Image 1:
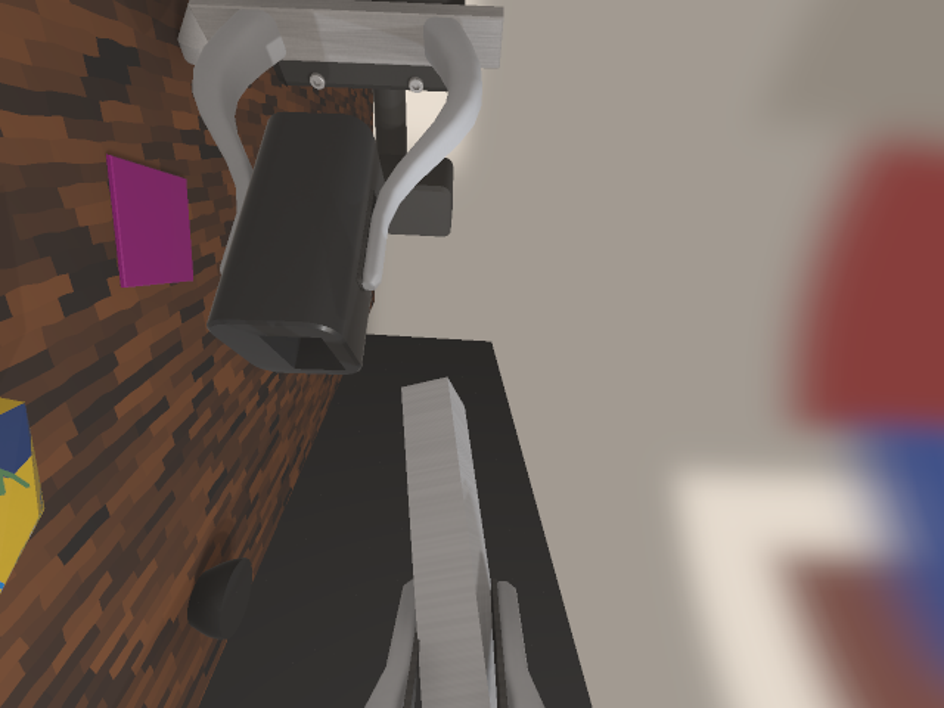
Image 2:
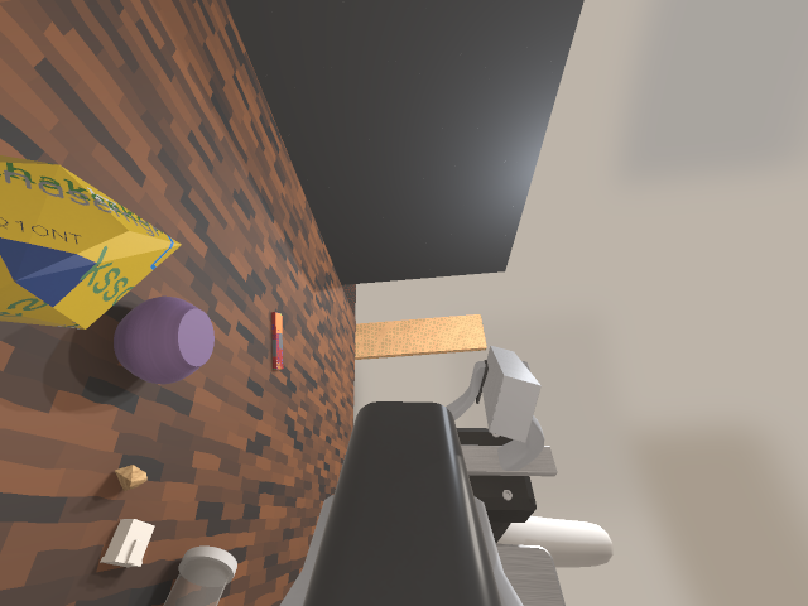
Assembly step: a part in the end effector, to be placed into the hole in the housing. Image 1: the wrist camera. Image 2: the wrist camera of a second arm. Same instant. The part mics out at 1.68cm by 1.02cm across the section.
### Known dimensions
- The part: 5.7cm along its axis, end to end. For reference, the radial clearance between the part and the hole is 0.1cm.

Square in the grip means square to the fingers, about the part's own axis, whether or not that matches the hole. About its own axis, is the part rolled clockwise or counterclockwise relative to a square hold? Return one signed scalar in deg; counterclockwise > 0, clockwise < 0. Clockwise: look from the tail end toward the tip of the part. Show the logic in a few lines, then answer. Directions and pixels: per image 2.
Across its tip, its midline runs from (496, 404) to (533, 414)
Square in the fingers, that would run from (496, 408) to (534, 410)
So it's rolled about 13° counterclockwise
=> +13

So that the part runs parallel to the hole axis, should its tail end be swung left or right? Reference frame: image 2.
Left

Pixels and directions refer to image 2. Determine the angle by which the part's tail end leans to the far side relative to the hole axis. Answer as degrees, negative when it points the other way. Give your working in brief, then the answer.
Tip at (514, 409)
50 mm back along its center line: (498, 370)
If it were straight, that would be at (478, 351)
The difference has a component of 22.2 px to the far side
At about 2.26 px/mm, that's 22.2 / 2.26 = 9.8 mm
Its tail end leans asin(9.8 / 50) = 11° that way, so its tip points to the near side
=> +11

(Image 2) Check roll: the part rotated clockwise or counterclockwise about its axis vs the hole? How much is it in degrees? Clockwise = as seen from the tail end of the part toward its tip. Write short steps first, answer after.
Across its tip, its midline runs from (496, 404) to (533, 414)
Matched to the hole, that would run from (496, 407) to (534, 410)
So it's rolled about 12° counterclockwise
=> 12° counterclockwise
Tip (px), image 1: (435, 397)
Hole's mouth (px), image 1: (306, 354)
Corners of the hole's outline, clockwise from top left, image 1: (258, 335), (321, 337), (346, 370), (294, 368)
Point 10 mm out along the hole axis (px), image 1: (298, 399)
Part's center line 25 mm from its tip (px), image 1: (447, 510)
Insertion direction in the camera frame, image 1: [0.03, -0.93, 0.38]
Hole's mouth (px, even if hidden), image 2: (415, 447)
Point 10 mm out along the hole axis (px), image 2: (414, 427)
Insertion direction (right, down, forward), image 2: [-0.01, 0.19, -0.98]
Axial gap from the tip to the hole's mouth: 6.3 mm
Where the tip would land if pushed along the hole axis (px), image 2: (522, 421)
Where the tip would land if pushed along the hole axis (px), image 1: (436, 371)
